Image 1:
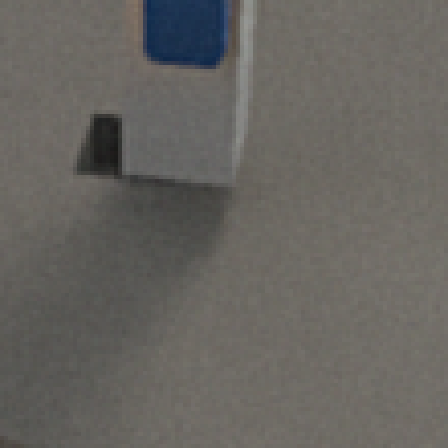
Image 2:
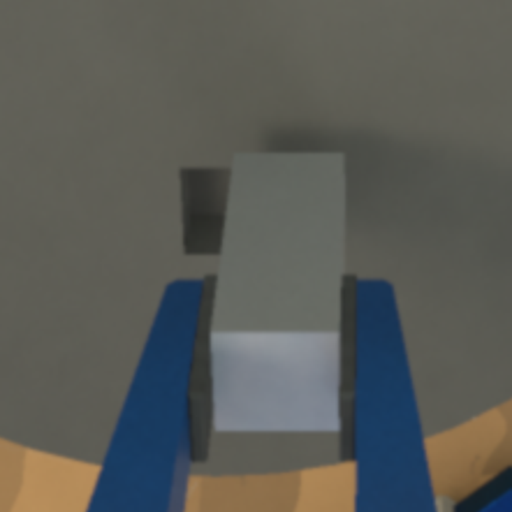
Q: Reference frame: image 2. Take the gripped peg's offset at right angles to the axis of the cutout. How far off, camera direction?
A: 7 mm too close to the camera.
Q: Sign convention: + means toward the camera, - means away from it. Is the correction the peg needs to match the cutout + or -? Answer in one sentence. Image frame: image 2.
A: The correction is -.
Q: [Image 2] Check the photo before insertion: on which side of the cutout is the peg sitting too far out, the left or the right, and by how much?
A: The right, 6 mm
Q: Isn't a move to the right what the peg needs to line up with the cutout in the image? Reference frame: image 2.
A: No
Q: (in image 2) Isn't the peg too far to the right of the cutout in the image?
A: Yes
